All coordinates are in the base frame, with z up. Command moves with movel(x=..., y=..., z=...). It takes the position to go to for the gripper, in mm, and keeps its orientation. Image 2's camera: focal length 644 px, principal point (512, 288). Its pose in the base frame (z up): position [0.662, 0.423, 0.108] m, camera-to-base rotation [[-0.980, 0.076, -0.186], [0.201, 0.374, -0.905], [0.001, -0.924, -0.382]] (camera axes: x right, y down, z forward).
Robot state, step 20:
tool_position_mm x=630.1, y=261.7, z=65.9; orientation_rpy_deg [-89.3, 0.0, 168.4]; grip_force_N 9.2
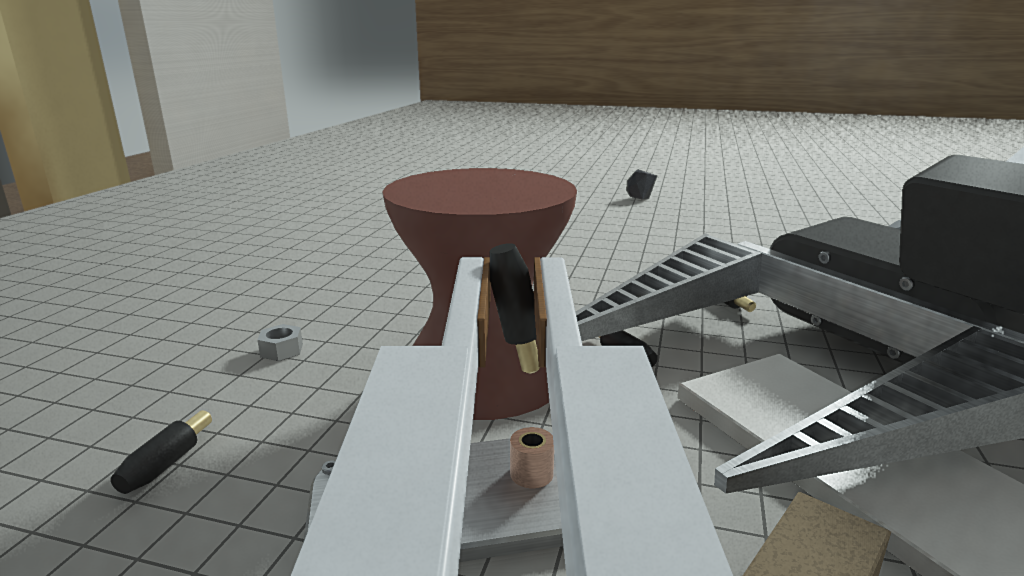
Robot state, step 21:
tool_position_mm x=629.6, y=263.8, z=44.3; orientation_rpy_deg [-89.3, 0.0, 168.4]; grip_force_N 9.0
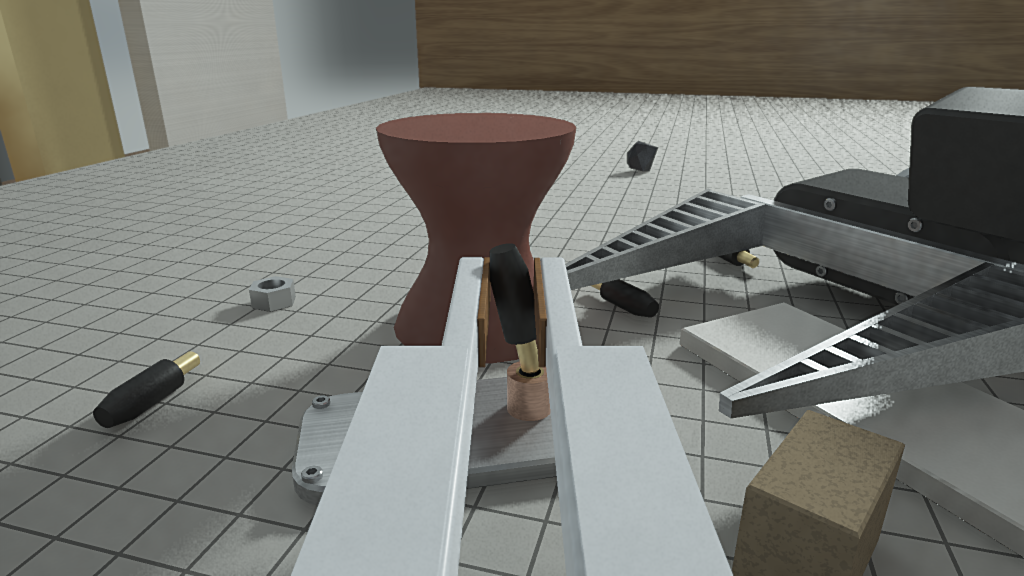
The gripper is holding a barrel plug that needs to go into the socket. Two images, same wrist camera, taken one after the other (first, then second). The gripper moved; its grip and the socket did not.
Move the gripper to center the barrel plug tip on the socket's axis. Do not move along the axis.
movel(x=630.2, y=263.7, z=44.3)
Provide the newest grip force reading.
9.0 N
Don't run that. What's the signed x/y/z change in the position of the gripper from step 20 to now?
x=-0.5, y=2.1, z=-21.6
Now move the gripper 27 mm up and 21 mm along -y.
movel(x=629.6, y=242.8, z=71.3)
